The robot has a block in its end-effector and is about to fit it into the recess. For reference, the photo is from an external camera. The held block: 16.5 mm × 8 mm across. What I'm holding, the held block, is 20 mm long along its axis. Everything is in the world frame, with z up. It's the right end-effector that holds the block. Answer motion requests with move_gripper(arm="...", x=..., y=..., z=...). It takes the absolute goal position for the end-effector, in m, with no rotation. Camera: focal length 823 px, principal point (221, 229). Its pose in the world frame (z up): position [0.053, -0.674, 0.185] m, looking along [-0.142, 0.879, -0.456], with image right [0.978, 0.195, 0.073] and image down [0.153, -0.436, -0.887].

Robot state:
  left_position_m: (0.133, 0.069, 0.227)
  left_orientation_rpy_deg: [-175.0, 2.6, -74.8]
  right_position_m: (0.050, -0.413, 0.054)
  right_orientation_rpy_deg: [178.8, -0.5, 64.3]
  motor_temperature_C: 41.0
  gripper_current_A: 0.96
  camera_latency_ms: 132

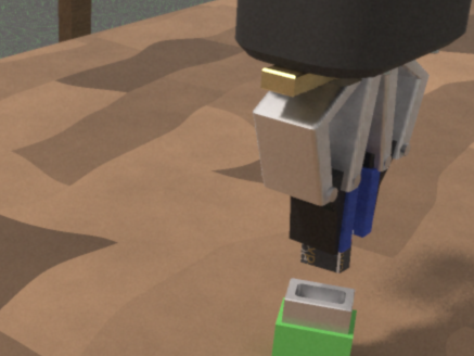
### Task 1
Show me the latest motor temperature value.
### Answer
41.0 C
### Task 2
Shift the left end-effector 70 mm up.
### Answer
move_gripper(arm="left", x=0.133, y=0.069, z=0.297)
